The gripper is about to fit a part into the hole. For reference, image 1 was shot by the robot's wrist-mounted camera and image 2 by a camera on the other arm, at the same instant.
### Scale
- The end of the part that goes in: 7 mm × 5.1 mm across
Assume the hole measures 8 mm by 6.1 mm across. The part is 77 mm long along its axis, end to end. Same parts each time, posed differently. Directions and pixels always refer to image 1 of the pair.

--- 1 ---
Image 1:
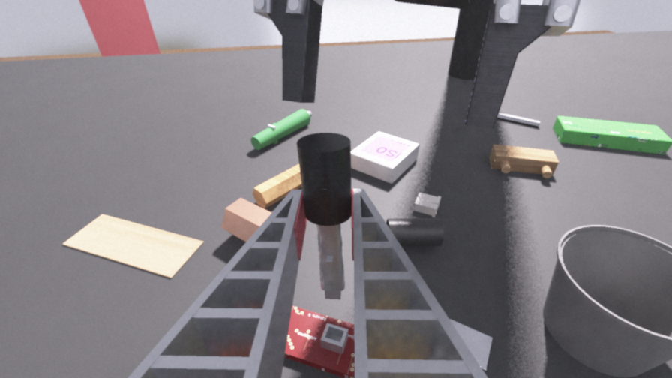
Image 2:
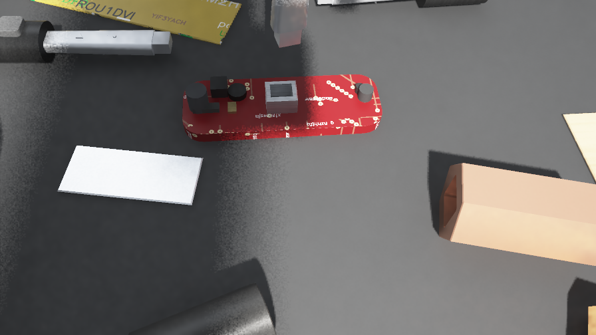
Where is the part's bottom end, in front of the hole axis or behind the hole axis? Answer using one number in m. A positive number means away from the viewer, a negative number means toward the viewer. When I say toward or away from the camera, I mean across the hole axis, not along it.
0.0035
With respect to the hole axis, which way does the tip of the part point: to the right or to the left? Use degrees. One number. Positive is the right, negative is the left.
1.5
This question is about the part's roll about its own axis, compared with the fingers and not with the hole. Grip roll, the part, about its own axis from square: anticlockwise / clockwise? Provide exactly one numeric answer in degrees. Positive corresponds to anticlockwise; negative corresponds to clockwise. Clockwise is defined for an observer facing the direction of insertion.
-2.5
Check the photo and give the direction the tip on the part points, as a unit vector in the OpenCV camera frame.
[0.04, 0.82, 0.57]

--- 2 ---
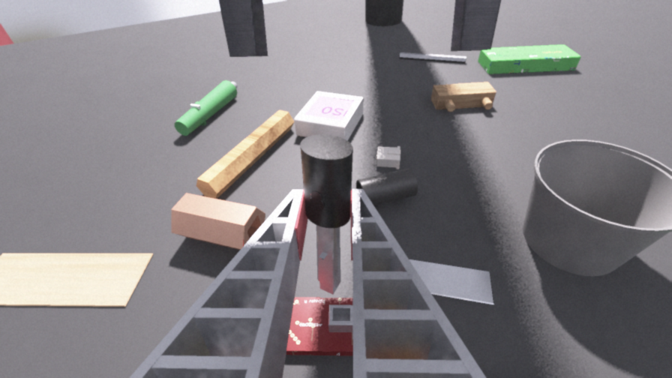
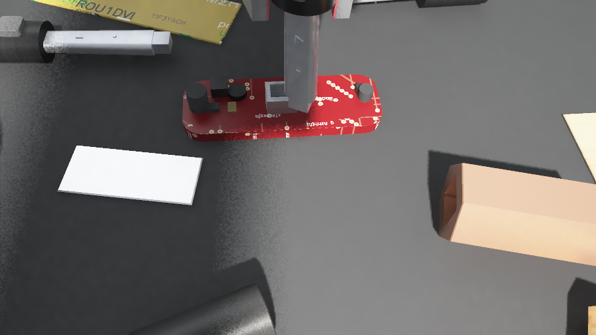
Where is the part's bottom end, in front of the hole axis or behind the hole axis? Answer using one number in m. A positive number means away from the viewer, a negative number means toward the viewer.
0.0114
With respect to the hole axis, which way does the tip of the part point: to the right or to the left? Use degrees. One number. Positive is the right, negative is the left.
-2.7
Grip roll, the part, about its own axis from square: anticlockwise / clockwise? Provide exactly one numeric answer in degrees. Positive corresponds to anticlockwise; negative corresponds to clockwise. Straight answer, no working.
-26.0
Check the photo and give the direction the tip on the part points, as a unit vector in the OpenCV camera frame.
[0.00, 0.77, 0.63]
